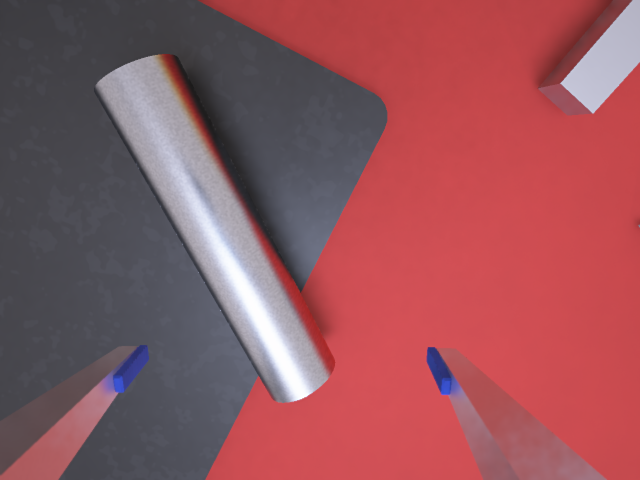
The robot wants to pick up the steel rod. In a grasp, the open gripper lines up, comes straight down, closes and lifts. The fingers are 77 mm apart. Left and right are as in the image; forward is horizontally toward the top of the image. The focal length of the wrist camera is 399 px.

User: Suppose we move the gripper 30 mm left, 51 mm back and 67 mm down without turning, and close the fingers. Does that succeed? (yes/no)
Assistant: no
